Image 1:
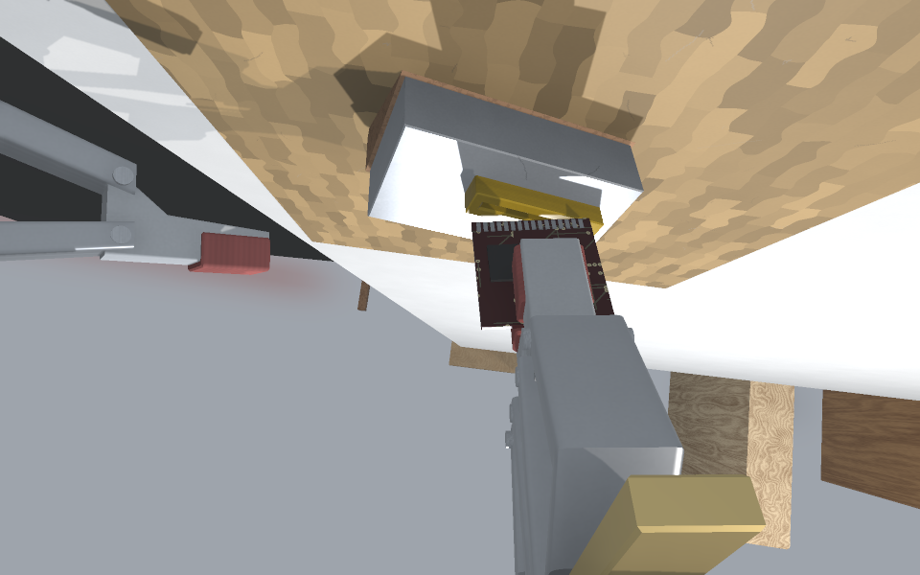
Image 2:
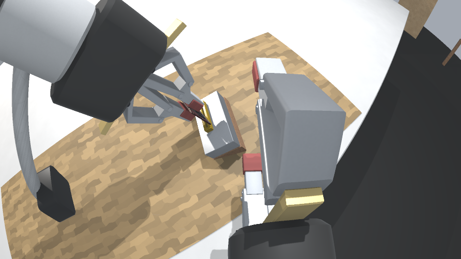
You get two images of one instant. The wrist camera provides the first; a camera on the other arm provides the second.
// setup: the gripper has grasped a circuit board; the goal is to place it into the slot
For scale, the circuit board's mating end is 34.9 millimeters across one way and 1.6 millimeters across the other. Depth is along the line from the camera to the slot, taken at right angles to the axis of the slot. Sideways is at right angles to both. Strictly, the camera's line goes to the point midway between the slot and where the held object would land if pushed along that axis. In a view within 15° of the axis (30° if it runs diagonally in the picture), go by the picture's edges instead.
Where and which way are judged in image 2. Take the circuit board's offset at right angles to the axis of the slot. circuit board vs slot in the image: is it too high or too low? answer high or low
low
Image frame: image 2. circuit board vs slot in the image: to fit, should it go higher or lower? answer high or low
high
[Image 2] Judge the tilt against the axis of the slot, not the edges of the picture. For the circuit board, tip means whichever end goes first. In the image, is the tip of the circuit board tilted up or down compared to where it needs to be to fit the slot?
up
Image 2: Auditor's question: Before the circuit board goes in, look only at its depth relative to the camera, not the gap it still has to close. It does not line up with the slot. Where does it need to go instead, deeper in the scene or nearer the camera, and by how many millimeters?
Deeper in the scene, 2 mm
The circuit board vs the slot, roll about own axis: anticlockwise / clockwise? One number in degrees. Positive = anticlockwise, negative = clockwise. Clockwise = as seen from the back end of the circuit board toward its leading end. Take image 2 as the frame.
21
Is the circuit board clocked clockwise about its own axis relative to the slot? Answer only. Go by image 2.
No
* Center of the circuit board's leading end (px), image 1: (530, 221)
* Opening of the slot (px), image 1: (536, 219)
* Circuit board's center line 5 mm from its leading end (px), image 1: (532, 234)
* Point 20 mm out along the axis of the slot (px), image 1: (544, 274)
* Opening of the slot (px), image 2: (203, 114)
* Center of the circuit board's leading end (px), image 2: (203, 115)
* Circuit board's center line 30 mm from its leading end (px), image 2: (188, 105)
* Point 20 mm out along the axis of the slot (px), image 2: (194, 108)
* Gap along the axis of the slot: 1 mm
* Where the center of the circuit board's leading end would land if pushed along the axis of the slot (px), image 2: (204, 116)
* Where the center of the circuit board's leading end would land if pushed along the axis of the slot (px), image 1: (529, 218)
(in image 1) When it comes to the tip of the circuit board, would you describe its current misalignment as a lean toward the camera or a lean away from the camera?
Away
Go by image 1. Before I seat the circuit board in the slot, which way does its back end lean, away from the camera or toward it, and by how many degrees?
Toward the camera, by 2 degrees.
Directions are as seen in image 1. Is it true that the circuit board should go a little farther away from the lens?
Yes
